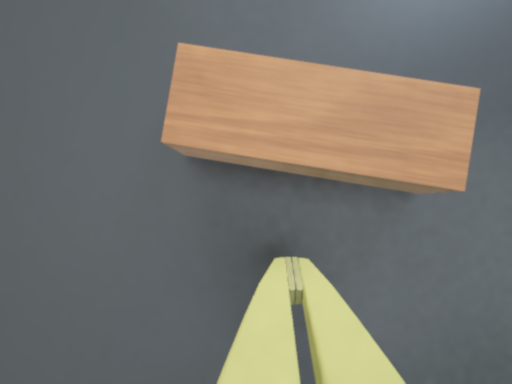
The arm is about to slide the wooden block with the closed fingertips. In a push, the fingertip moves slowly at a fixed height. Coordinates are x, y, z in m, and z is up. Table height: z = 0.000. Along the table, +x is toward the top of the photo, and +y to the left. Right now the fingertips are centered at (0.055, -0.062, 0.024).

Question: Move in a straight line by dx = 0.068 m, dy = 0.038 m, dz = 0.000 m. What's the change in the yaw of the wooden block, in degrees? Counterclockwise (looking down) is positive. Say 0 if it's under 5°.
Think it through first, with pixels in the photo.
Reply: The push goes from (290, 263) to (193, 88).
In the photo, it goes mostly up.
The center of mass is at (311, 126).
The push's line passes left of the center of mass.
Pushing up, left of the center of mass, turns it clockwise.
Answer: -22

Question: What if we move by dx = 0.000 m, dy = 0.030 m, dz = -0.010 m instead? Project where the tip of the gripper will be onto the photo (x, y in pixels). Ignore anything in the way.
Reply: (216, 258)

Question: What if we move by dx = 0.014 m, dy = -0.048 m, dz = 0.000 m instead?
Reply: (416, 227)

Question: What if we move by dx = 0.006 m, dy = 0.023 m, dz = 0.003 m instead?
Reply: (229, 248)

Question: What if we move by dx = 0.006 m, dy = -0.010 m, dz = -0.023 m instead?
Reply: (308, 240)
